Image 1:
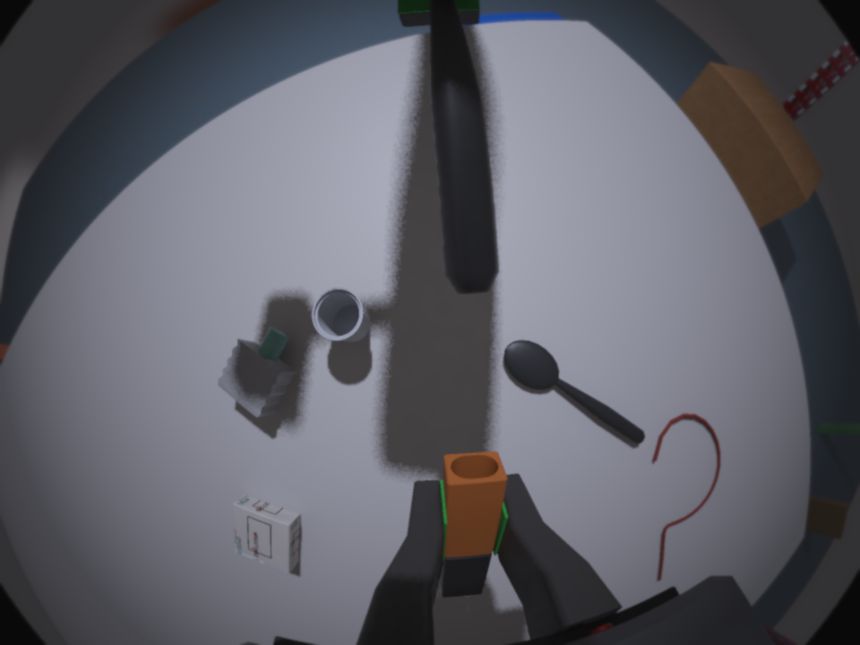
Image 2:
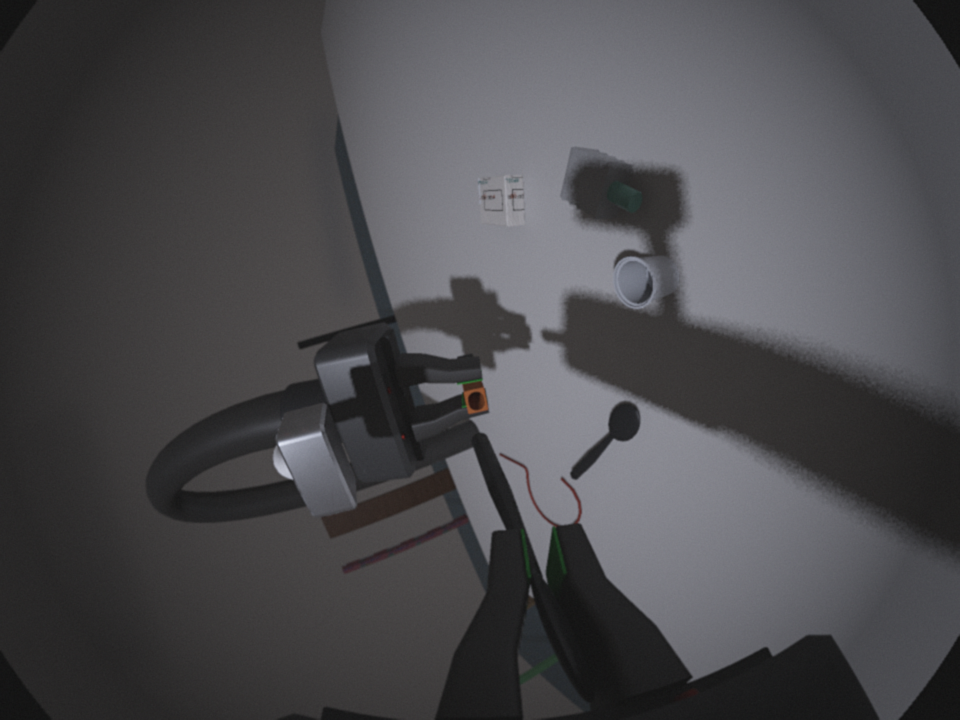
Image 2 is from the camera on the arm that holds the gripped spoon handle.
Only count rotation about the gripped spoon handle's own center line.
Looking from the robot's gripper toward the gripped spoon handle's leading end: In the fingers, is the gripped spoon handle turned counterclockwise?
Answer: yes
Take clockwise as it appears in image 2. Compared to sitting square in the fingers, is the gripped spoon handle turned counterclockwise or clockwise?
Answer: counterclockwise
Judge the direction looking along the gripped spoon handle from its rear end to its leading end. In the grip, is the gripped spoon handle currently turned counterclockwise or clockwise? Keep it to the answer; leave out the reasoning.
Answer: counterclockwise
